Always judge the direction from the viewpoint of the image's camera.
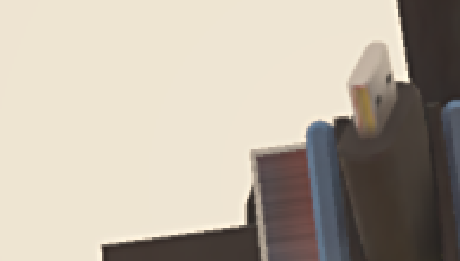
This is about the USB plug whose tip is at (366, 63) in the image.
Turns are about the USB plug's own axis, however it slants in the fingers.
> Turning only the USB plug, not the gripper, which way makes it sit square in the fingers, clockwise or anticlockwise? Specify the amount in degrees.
anticlockwise, 18 degrees
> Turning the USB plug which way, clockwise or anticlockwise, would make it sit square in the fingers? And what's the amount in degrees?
anticlockwise, 18 degrees
